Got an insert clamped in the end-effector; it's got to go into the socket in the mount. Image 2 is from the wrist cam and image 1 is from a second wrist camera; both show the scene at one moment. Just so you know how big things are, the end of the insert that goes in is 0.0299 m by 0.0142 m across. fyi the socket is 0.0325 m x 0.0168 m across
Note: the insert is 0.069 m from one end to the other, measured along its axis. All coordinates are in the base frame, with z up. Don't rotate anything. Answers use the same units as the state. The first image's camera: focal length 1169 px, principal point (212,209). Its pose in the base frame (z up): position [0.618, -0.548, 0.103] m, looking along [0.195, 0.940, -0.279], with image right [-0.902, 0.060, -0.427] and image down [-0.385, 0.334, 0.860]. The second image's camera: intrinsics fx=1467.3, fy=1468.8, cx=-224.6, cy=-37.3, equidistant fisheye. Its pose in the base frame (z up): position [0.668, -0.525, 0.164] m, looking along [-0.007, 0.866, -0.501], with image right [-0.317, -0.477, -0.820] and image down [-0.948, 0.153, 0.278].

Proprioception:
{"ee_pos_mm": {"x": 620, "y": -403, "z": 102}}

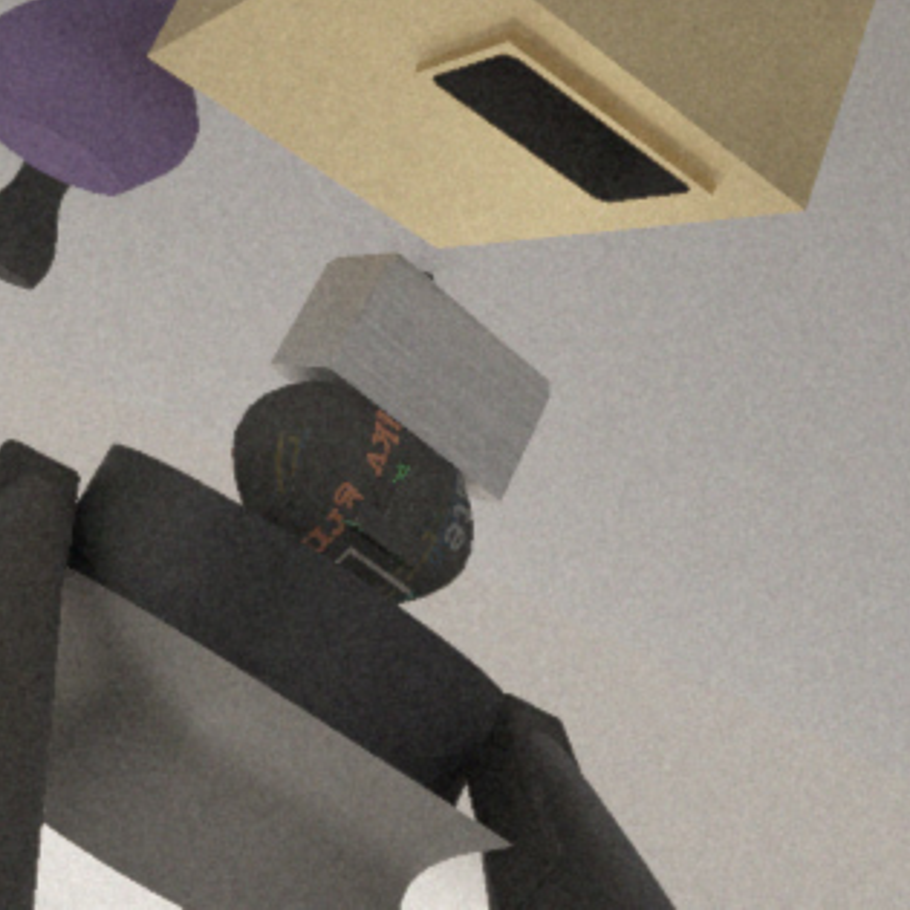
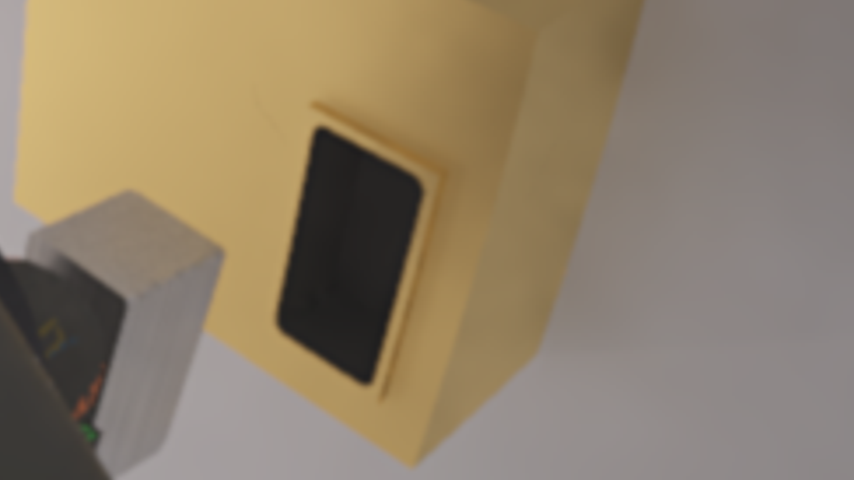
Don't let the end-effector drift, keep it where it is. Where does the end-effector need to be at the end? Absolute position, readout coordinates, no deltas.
{"x": 620, "y": -403, "z": 102}
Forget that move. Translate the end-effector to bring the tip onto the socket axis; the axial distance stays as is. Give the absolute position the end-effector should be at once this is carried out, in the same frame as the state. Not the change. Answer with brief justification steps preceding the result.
Now at {"x": 620, "y": -403, "z": 102}
Move by {"x": -4, "y": -7, "z": 0}
x: 620 - 4 = 616
y: -403 - 7 = -410
z: 102 + 0 = 102
Answer: {"x": 616, "y": -410, "z": 102}
